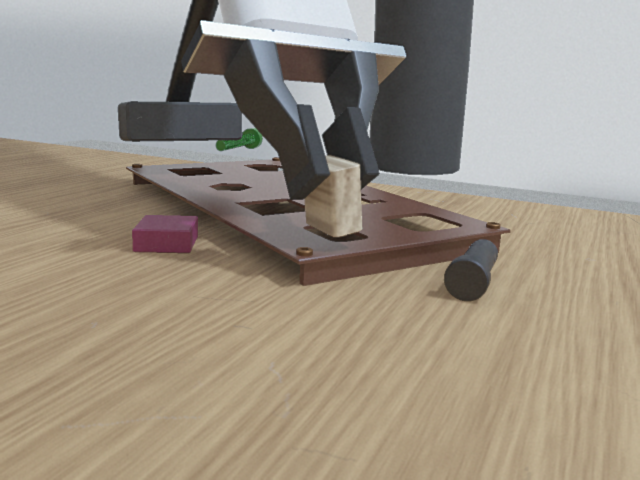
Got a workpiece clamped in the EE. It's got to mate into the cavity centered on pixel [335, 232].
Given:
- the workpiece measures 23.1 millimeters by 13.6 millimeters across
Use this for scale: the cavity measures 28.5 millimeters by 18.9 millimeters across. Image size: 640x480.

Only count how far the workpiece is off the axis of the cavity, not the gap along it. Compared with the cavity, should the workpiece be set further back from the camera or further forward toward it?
Further back
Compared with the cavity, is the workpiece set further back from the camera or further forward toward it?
Further forward
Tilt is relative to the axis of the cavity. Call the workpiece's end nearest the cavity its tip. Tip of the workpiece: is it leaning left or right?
Right.
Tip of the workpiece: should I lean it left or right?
Left.
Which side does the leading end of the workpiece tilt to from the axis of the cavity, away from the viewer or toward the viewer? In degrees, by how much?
5.2° away
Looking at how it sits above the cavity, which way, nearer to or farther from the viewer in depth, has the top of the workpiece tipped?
Toward the viewer
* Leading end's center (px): [333, 226]
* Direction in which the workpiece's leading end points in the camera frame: [0.06, 0.93, 0.35]
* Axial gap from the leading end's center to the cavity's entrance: 7 mm
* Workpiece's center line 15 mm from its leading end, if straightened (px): [335, 188]
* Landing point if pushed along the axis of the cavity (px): [332, 244]
